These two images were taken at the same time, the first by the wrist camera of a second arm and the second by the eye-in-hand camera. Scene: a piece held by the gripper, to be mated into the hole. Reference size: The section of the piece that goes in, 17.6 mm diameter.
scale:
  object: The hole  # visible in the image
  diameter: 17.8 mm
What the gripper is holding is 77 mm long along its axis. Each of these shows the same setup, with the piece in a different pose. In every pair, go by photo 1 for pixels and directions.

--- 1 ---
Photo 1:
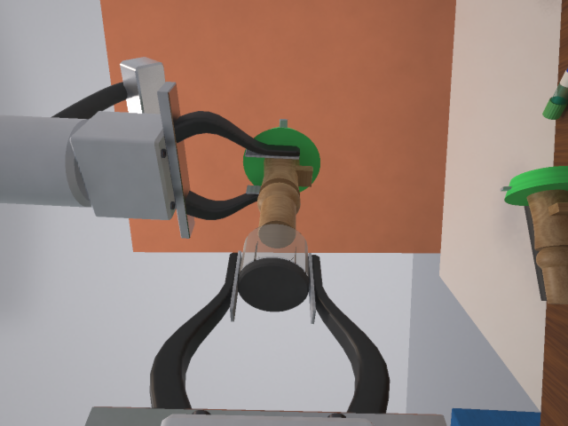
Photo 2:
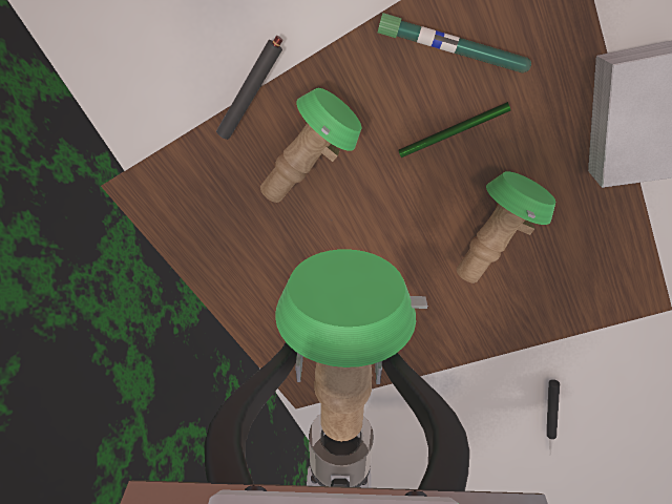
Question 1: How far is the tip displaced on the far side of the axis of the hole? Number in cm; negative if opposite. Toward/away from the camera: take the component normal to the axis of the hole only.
0.00
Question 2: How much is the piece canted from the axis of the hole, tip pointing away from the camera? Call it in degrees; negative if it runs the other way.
0
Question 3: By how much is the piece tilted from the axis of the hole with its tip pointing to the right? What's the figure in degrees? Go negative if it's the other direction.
0
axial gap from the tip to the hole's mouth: 0.90 cm

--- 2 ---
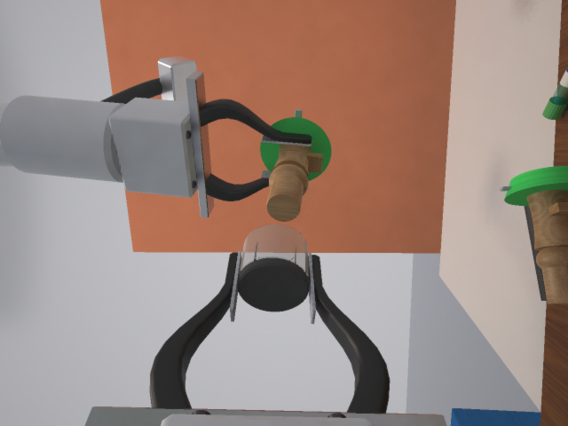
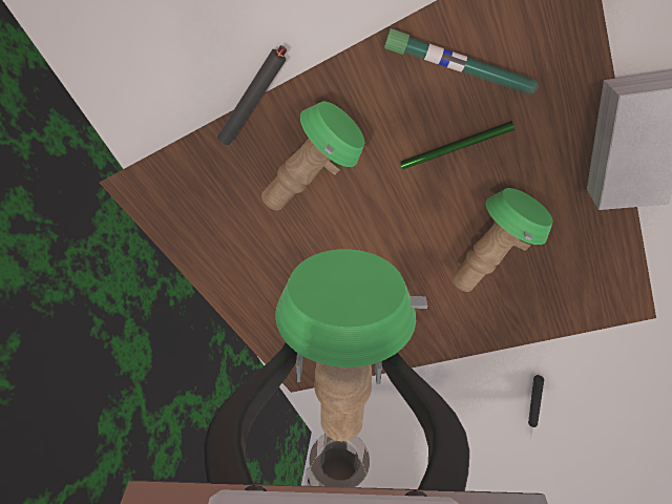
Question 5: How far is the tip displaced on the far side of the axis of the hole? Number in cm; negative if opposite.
0.06
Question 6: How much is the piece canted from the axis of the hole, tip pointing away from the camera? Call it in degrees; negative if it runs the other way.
-2
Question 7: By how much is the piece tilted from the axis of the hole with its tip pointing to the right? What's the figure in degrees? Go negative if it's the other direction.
-5
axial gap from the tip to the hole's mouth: 3.06 cm

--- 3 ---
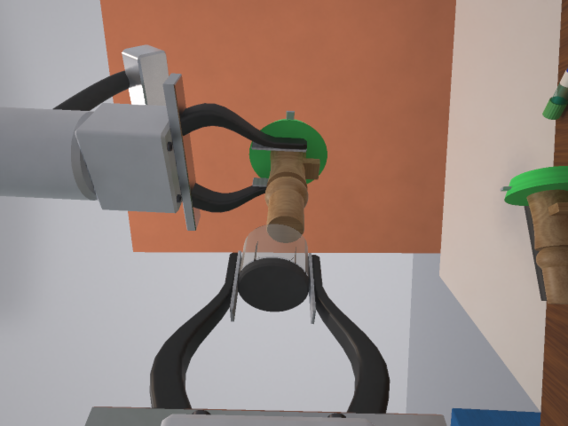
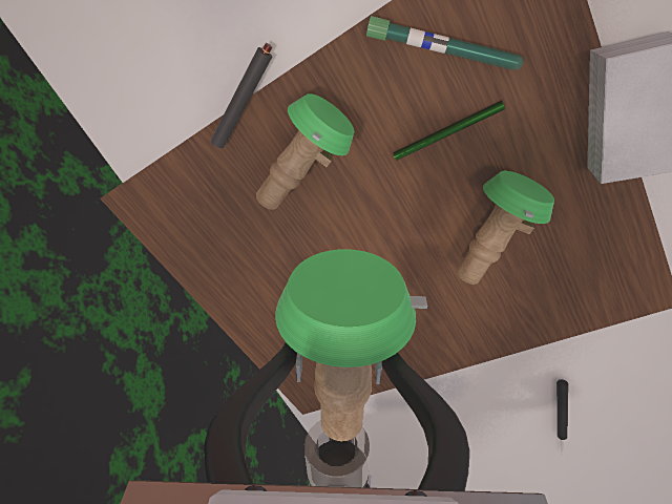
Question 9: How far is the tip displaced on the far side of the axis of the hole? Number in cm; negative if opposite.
-0.22
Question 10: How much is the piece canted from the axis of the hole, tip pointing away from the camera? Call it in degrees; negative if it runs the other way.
2
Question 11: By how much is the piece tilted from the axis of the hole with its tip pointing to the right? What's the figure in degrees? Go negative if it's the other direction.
0
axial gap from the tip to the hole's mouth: 1.03 cm
